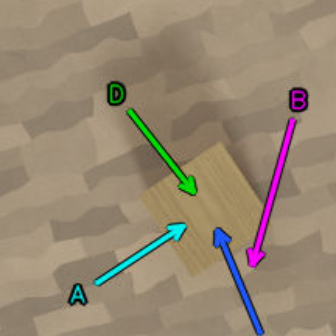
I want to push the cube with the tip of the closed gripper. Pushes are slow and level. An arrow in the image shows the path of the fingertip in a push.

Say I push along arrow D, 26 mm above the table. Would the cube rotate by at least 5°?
No
